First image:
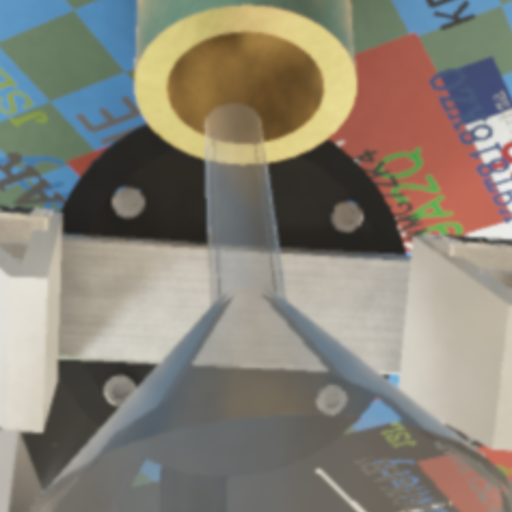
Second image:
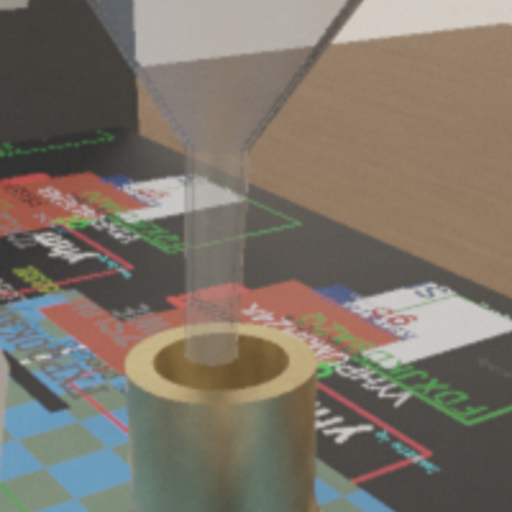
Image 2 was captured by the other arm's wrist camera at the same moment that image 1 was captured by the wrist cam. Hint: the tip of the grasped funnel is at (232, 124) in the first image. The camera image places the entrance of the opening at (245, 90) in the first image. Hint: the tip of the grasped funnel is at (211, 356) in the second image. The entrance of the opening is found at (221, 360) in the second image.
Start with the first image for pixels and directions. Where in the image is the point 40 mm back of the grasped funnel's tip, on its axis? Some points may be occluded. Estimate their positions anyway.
(261, 454)
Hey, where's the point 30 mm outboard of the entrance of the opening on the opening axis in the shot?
(251, 337)
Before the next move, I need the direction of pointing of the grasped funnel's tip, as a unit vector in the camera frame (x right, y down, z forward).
[-0.08, -0.85, 0.52]
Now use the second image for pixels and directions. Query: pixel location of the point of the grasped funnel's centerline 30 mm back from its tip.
(219, 95)
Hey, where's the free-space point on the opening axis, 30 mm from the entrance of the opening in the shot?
(216, 109)
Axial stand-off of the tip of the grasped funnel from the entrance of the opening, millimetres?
1.9 mm
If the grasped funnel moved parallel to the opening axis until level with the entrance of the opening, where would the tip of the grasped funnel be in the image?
(211, 371)
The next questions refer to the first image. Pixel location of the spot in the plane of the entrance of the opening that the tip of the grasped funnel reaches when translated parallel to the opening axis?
(232, 110)
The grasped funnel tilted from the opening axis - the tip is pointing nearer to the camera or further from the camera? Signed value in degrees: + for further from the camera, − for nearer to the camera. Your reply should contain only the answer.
+3
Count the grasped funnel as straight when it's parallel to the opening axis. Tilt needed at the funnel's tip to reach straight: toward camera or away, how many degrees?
Toward, 3°
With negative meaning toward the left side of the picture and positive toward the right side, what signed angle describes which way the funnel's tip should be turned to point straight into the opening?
+3°
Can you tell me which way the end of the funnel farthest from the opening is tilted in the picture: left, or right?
Right
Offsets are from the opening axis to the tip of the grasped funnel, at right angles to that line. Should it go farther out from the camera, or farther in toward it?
Farther in toward the camera, 2.8 mm.
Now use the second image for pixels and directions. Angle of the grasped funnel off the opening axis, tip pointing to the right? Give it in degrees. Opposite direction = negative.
-3
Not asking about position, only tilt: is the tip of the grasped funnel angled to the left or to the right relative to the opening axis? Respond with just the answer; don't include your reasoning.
left
